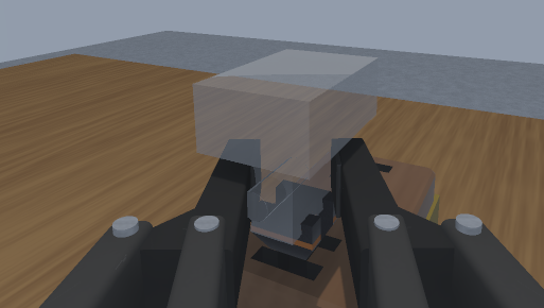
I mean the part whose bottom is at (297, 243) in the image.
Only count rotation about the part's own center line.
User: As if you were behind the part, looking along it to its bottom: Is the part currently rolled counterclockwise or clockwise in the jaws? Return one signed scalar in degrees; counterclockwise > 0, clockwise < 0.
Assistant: -27.9

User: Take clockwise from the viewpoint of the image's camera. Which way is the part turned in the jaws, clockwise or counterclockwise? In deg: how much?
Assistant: clockwise, 27.9°
